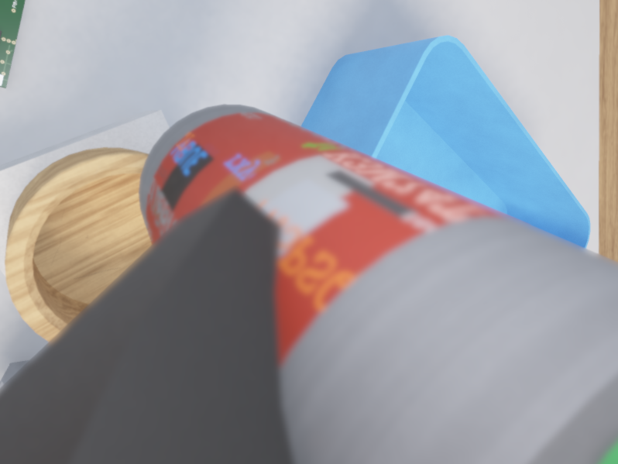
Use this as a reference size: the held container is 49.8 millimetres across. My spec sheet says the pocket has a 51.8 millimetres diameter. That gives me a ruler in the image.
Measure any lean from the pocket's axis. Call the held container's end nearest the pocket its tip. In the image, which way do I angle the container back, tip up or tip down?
Tip down

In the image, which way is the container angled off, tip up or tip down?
Tip up

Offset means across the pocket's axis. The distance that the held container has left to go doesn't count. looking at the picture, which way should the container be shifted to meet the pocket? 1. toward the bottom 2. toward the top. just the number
1

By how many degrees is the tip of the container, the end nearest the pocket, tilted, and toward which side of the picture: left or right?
6° to the right

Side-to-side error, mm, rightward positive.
24.1 mm

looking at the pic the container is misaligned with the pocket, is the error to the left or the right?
to the right
